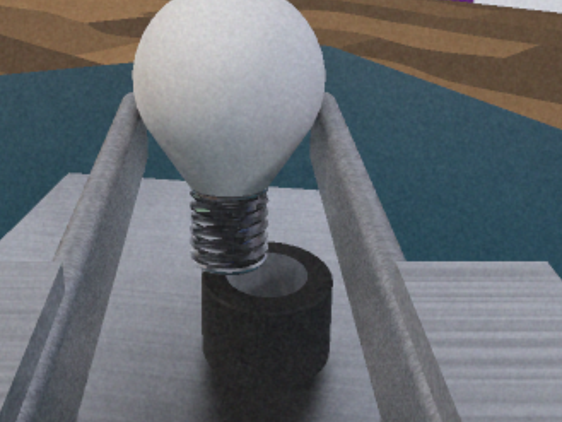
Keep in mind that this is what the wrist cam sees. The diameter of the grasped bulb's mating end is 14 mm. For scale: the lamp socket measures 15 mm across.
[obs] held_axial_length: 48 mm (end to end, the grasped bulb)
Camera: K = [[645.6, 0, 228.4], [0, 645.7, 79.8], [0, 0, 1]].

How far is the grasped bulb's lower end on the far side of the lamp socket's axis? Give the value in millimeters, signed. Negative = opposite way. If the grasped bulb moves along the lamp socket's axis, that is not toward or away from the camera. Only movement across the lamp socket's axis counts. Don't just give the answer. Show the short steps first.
Leading end at [229, 258], lamp socket at [266, 273]
Gap along the axis ≈ 4.9 mm
Pushed straight in, it lands at [229, 283]
Its miss has a component of 10.3 px toward the camera
Scale that way ≈ 3.07 px/mm
Offset = 10.3 / 3.07 = 3.4 mm
Answer: -3.4
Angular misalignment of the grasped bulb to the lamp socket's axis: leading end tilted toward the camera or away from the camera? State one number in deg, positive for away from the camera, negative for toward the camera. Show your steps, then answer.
If it were straight, the grasped bulb would be seen about 59° from end-on
It's seen about 65° from end-on
Its upper end leans 65 - 59 = 6° away from the camera, so its leading end points toward the camera
Answer: -6
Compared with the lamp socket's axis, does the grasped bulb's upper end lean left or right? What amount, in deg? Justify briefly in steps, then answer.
Leading end at [229, 258]
30 mm back along its center line: [228, 91]
If it were straight, that would be at [228, 95]
The difference has a component of 0.6 px left
At about 5.99 px/mm, that's 0.6 / 5.99 = 0.1 mm
Its upper end leans asin(0.1 / 30) = 0° that way
Answer: 0 degrees
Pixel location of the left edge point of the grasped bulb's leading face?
[191, 257]
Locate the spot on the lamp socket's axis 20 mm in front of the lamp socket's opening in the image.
[268, 172]
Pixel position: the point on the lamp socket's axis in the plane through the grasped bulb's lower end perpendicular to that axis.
[267, 249]
